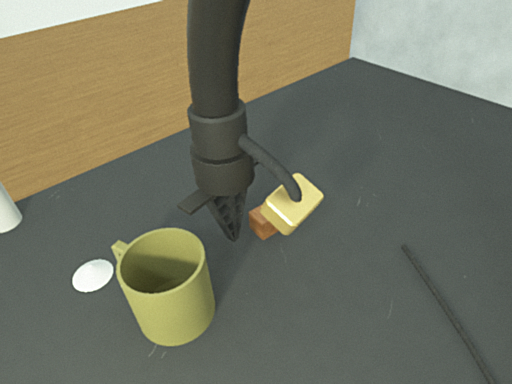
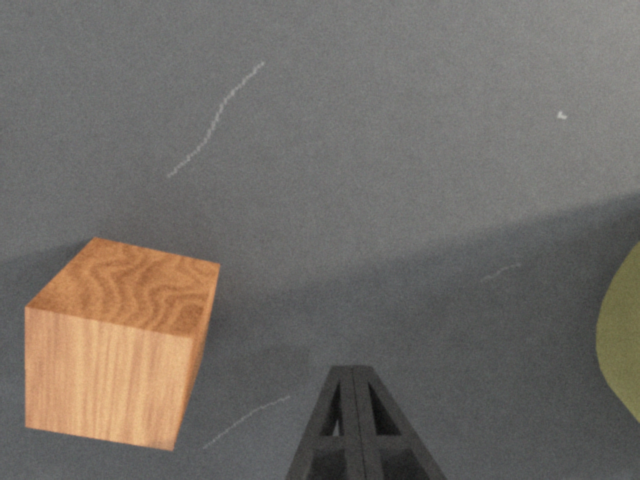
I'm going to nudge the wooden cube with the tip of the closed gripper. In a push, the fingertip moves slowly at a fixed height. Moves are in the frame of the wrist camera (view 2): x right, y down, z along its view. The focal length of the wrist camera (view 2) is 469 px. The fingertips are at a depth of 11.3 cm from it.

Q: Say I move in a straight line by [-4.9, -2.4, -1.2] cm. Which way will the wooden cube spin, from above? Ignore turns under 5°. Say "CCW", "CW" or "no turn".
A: CCW
